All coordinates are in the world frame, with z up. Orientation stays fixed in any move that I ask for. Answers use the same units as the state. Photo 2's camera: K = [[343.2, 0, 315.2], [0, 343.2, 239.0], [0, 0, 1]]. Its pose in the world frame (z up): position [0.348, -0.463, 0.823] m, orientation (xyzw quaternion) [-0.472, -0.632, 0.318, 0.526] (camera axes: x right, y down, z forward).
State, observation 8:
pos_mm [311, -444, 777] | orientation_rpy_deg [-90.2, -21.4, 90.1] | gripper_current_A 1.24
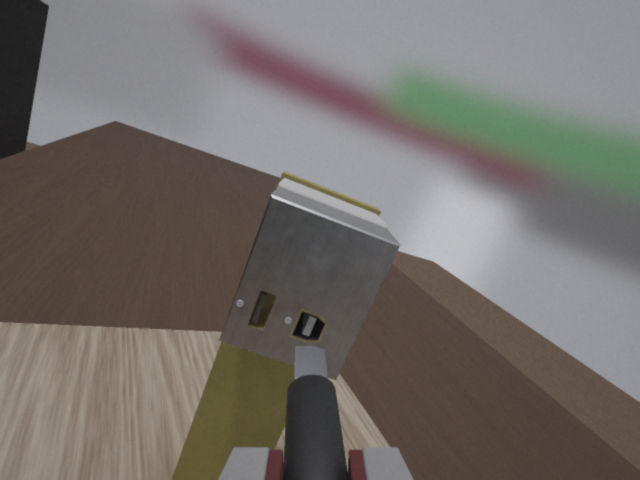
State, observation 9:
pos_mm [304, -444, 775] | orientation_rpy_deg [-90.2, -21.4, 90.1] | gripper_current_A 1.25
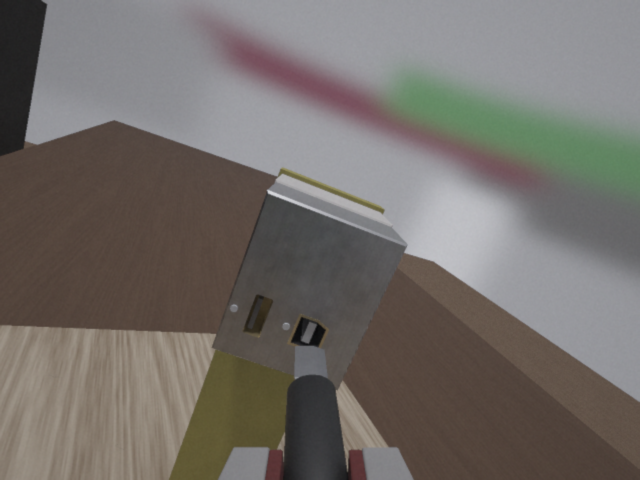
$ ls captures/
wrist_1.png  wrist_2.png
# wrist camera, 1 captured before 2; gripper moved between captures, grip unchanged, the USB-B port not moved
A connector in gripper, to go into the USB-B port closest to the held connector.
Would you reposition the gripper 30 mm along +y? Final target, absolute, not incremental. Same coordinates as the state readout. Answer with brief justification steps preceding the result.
Now at [304, -444, 775]
Move by [0, 30, 0]
x: 304 + 0 = 304
y: -444 + 30 = -414
z: 775 + 0 = 775
Answer: [304, -414, 775]

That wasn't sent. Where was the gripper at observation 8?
[311, -444, 777]
